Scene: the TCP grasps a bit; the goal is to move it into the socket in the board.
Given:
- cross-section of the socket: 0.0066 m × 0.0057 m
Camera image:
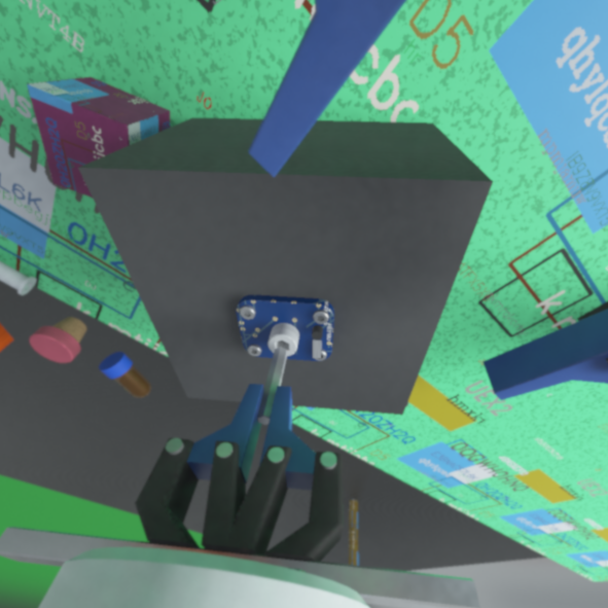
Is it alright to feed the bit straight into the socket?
Yes. It's lined up and straight, so guide it straight in.
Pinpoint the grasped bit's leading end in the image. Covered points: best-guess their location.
[281, 351]
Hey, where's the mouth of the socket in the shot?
[282, 346]
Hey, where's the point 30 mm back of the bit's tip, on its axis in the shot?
[267, 409]
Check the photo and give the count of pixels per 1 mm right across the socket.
2.4
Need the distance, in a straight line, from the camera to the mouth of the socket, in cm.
13.0 cm
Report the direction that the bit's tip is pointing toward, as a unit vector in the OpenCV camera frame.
[0.10, -0.72, 0.69]
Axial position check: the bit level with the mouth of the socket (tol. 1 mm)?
no
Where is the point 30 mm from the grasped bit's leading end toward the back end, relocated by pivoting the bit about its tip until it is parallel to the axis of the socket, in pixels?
[267, 409]
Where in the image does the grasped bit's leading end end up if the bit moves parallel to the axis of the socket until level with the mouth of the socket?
[282, 346]
